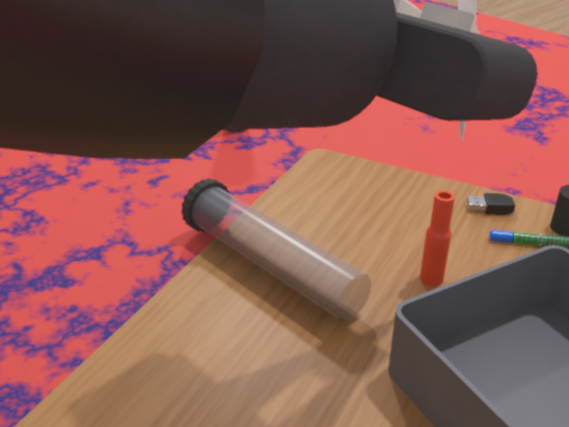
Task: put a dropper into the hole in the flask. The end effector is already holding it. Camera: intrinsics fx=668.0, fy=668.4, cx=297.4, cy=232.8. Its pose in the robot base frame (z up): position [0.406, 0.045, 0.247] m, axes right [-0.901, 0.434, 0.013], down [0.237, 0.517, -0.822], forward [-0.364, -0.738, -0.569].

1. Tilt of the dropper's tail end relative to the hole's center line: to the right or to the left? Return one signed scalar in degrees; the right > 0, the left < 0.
-6

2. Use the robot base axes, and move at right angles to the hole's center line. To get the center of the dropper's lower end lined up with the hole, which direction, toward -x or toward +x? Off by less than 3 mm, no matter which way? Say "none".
none

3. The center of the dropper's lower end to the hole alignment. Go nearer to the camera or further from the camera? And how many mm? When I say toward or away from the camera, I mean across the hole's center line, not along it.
Further, 7.1 mm

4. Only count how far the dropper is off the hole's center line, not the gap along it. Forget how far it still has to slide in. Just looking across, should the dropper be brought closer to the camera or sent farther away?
farther away

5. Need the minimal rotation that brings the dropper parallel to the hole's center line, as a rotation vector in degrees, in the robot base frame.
[4, -11, 0]

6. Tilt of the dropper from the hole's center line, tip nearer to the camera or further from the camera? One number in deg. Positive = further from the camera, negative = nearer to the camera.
+10

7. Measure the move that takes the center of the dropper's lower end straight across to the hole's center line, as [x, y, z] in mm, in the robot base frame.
[-1.5, -8.1, 0.0]

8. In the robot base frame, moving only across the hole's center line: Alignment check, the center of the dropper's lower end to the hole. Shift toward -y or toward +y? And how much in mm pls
-y, 8.1 mm

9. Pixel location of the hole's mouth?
(444, 195)

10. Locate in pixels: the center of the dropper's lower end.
(461, 140)

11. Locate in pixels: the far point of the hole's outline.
(445, 192)

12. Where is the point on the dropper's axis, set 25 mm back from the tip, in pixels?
(463, 98)

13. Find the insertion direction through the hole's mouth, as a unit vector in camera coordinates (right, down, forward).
[-0.01, 0.82, 0.57]

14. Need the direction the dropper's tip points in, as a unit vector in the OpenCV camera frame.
[0.13, 0.73, 0.67]

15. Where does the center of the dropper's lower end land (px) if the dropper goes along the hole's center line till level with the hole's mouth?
(451, 203)

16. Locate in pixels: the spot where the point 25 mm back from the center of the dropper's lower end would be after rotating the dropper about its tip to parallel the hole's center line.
(469, 95)

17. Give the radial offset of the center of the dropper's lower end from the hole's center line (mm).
8.2 mm
